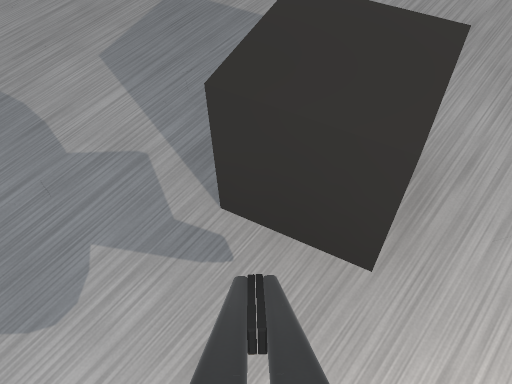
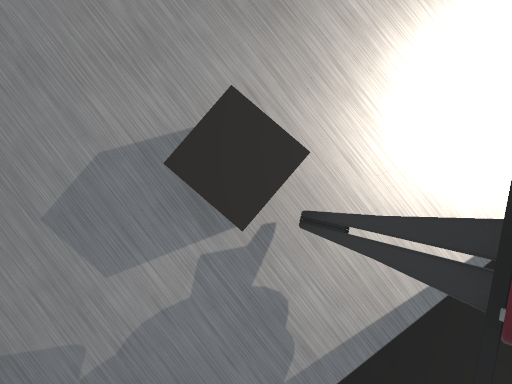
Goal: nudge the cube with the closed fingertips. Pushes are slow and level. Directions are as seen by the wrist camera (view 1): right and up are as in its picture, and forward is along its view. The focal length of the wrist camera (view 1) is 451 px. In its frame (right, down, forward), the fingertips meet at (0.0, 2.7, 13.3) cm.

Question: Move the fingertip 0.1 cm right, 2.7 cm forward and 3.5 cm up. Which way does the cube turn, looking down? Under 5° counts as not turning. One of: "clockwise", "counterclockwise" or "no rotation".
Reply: clockwise

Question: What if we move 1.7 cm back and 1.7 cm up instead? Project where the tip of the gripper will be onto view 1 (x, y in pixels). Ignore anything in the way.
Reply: (255, 232)

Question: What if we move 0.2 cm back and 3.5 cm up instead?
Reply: (255, 163)
